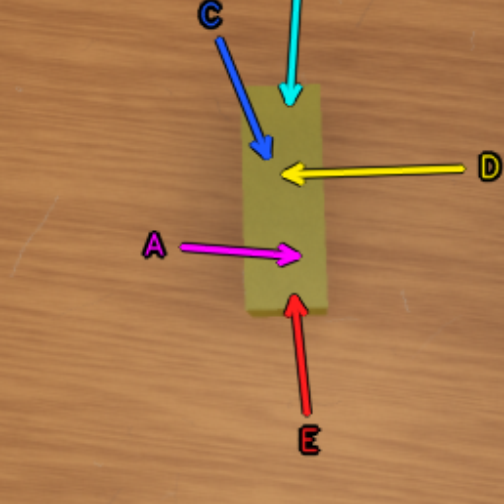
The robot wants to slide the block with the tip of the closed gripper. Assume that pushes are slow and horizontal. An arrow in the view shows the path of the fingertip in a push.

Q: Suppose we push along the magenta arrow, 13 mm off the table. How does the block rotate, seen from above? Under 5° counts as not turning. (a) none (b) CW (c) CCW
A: c
